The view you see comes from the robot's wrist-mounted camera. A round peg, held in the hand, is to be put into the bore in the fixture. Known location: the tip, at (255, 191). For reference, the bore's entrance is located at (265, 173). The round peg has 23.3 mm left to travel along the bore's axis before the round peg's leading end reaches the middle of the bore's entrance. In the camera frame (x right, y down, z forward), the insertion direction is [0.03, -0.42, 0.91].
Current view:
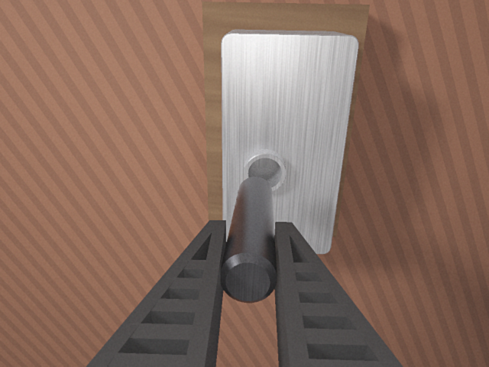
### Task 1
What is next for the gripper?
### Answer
Swing the round peg's rear end 7.2° to the far side, pivoting on its tip. Move the round peg 5 mm right and 2 mm to the far side. Then guide it straight in.
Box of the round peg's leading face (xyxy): [242, 179, 268, 203]
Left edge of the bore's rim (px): (248, 174)
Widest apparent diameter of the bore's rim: 34 px
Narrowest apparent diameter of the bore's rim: 31 px
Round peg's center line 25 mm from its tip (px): (253, 214)
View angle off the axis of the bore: 23.4°
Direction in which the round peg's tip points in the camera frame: [0.06, -0.30, 0.95]
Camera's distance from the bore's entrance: 17.8 cm
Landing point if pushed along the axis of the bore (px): (255, 170)
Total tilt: 7.3°
